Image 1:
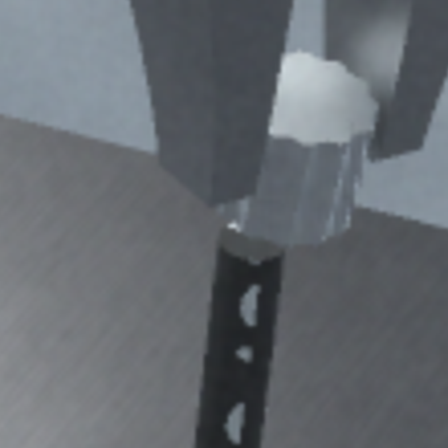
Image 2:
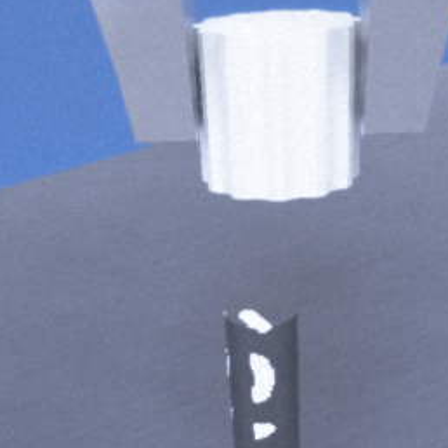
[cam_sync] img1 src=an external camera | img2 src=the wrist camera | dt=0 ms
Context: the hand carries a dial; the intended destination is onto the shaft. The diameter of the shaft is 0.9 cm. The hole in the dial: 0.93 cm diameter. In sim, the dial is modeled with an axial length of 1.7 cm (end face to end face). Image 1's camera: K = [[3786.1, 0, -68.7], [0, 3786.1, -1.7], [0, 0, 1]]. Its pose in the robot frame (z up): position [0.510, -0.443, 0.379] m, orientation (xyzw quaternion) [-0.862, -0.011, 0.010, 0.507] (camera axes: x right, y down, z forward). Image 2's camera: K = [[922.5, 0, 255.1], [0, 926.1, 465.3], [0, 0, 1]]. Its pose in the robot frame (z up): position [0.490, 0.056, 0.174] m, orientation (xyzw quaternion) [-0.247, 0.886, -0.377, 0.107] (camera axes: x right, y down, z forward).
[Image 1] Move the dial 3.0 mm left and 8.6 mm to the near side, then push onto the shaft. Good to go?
Not yet. That move goes the wrong way. Swing the dial's back end 4.6° left and 5.7° to the far side, pivoting on its leading end. Shift the dial 3.0 mm left and 8.6 mm to the far side. Then slide it straight on.
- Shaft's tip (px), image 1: (252, 240)
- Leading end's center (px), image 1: (281, 199)
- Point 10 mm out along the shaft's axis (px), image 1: (260, 176)
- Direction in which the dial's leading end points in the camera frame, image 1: [-0.12, 0.79, 0.60]
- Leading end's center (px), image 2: (280, 176)
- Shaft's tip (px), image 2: (261, 308)
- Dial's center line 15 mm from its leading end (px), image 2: (276, 39)
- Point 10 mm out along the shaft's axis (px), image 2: (257, 231)
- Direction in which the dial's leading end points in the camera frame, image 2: [0.04, 0.84, 0.54]
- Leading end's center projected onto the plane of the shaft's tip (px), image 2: (283, 272)
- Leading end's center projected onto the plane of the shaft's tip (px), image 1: (271, 280)
